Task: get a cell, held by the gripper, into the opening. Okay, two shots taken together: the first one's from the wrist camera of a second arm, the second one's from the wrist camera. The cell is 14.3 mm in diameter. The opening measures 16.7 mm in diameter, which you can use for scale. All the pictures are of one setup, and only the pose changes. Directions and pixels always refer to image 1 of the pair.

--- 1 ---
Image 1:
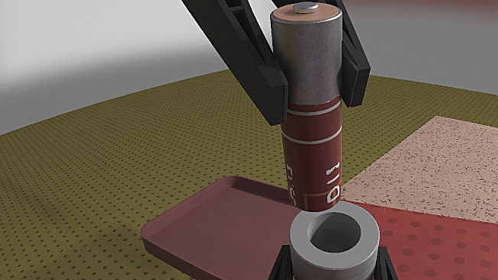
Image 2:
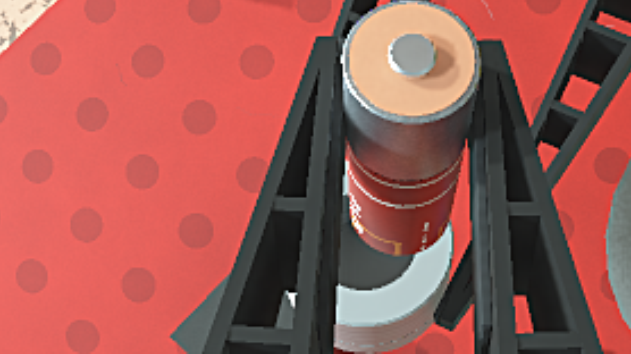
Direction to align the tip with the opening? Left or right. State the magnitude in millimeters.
5.4 mm right

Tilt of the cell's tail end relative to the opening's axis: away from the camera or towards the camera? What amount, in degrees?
1° towards

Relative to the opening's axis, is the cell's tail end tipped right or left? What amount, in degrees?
1° left
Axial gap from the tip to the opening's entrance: 18.2 mm

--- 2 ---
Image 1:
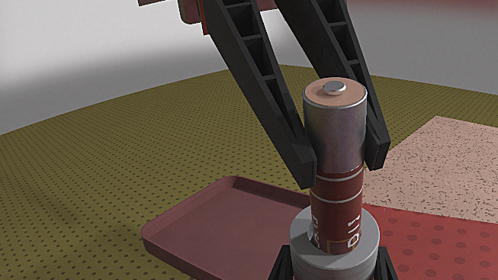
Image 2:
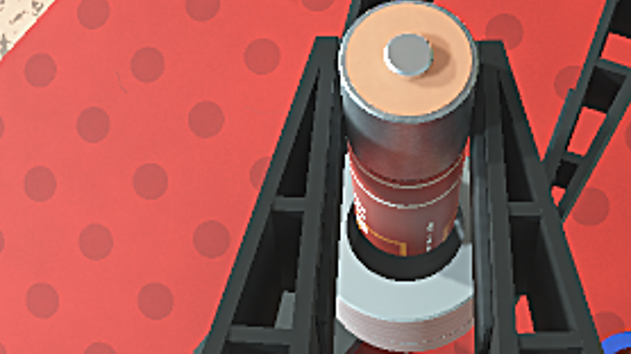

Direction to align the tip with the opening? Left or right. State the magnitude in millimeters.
0.8 mm left

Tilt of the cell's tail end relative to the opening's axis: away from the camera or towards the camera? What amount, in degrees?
1° towards

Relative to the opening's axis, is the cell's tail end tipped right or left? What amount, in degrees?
1° left
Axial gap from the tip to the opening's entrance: 0.3 mm

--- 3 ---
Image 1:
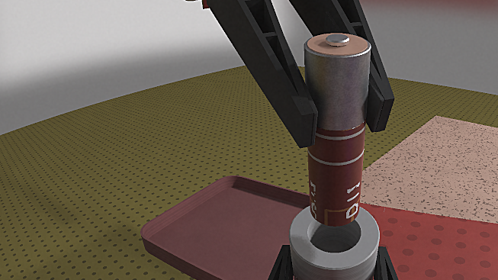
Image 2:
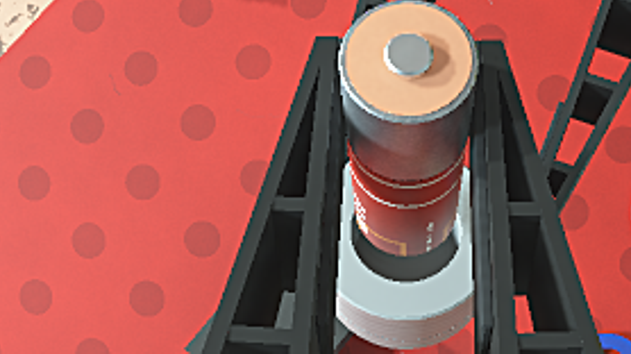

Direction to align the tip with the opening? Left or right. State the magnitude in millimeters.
0.0 mm

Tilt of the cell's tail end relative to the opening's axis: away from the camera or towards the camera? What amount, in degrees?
0°

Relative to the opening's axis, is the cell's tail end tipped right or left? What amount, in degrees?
0°
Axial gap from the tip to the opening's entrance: 10.3 mm

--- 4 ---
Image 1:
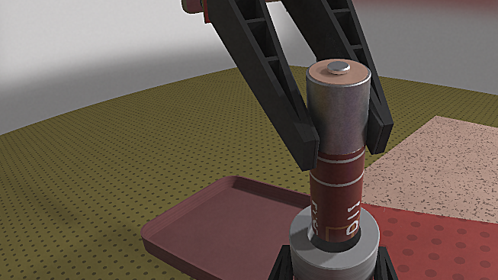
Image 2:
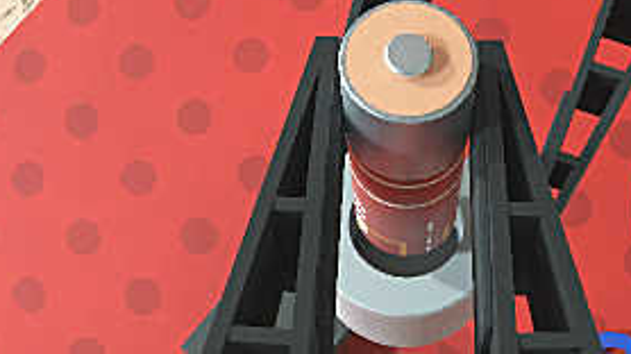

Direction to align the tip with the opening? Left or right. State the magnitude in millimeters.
0.3 mm left

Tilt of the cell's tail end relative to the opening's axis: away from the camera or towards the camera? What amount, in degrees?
0°

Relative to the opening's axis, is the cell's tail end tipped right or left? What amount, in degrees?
0°
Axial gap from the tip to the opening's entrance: 4.2 mm

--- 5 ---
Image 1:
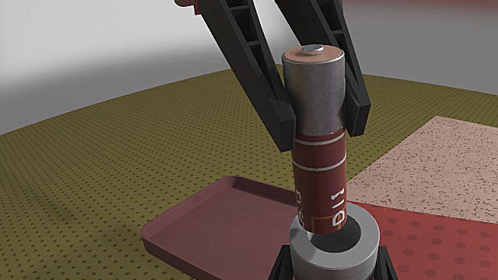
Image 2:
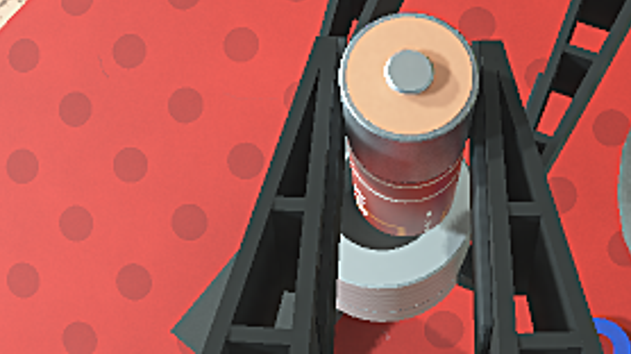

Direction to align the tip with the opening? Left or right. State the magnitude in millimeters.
3.5 mm right

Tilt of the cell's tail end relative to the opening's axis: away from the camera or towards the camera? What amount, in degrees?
5° away

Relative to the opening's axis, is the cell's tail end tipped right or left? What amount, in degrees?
2° left
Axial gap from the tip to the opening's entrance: 6.7 mm

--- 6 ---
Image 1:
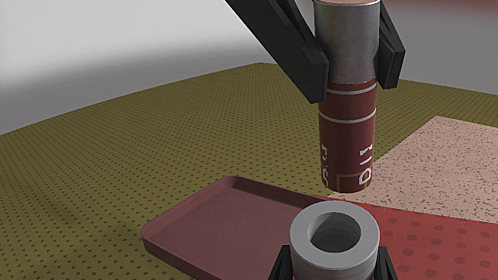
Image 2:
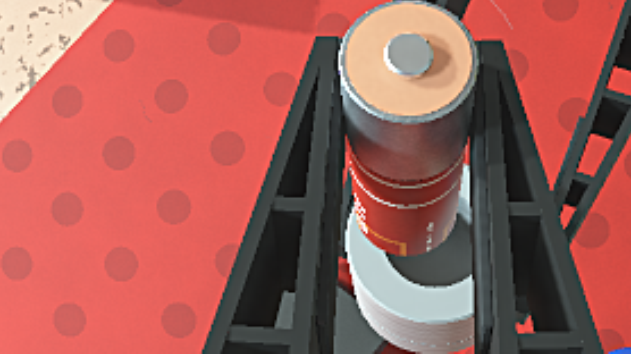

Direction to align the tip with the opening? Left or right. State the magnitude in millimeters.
3.2 mm left

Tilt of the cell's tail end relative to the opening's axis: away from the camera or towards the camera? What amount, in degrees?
1° away

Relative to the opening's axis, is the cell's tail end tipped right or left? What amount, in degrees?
2° left
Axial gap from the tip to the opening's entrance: 19.5 mm
